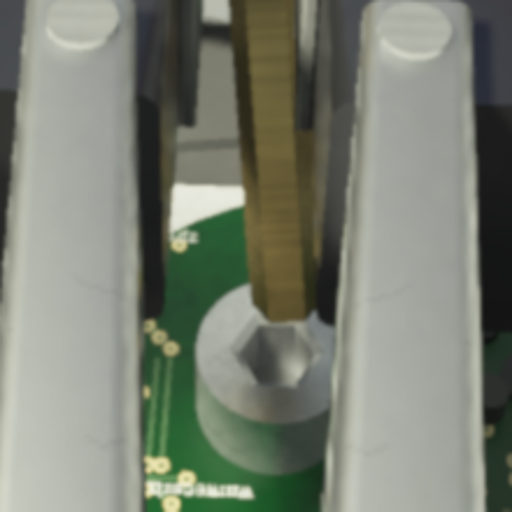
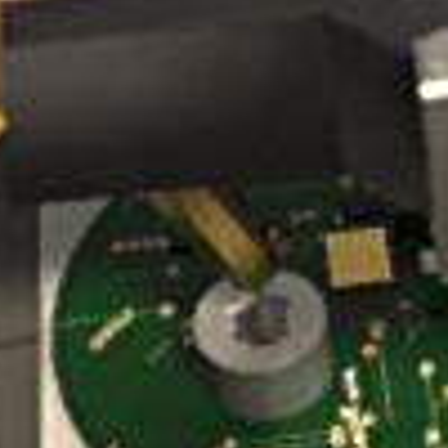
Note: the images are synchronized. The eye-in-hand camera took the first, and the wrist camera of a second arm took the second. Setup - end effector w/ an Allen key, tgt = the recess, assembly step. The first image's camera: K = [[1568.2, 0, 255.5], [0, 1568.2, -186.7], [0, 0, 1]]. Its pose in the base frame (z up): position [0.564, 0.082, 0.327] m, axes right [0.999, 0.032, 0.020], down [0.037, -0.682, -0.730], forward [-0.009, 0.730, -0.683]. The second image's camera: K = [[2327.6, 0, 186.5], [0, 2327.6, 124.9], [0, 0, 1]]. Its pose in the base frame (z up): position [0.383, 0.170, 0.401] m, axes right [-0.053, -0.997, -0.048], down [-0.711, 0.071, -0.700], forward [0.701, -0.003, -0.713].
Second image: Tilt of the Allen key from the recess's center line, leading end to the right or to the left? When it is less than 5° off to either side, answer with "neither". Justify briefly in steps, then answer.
Leading end at (256, 271)
10 mm back along its center line: (219, 230)
If it were straight, that would be at (247, 216)
The difference has a component of 30.0 px to the left
At about 8.46 px/mm, that's 30.0 / 8.46 = 3.5 mm
Its rear end leans asin(3.5 / 10) = 20° that way, so its leading end points to the right
So: Right

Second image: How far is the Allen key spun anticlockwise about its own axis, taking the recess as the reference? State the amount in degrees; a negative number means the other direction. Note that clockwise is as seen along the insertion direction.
1

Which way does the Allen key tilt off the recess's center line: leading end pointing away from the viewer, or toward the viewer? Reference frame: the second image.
Away

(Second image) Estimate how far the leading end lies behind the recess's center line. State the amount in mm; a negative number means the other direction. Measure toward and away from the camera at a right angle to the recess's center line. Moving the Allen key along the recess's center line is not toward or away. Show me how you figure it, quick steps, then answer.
The second image: leading end at (256, 271), recess at (259, 319)
The first image: leading end at (287, 306), recess at (276, 349)
Let g be the gap along the axis, d the offset away from the second image's camera, and s the offset to the right in the second image
s ≈ 0.6 mm
In the second image it looks 5.9 mm out along the axis: 0.64 g + 0.77 d = 5.9
In the first image it looks 0.8 mm across the axis (right is positive): 1.0 d + 0.08 s = 0.8
Solving: g = 8.3 mm, d = 0.8 mm
So: 0.8
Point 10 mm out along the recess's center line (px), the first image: (280, 290)
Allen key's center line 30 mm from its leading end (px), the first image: (268, 27)
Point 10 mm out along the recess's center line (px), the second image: (250, 267)
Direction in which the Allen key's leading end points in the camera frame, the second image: [0.46, 0.53, 0.71]
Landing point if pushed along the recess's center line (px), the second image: (263, 314)
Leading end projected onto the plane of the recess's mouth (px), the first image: (284, 354)
